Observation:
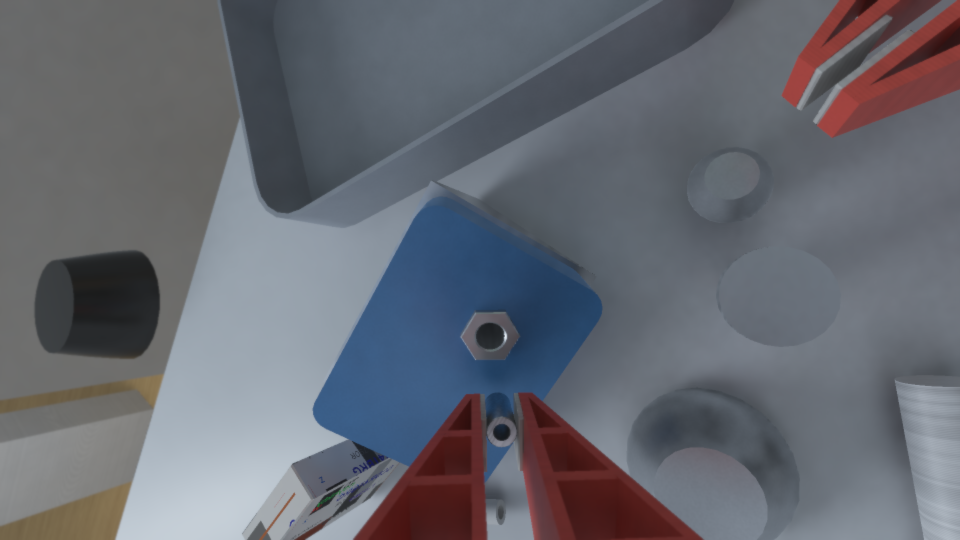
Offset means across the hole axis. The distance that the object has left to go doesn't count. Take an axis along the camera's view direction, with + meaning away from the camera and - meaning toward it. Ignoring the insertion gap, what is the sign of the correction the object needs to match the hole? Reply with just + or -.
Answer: -
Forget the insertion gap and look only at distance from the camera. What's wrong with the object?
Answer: Too far from the camera.
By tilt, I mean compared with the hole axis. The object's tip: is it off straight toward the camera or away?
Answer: Away, by 13°.
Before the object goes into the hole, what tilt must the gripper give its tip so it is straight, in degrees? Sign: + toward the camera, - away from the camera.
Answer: +13°
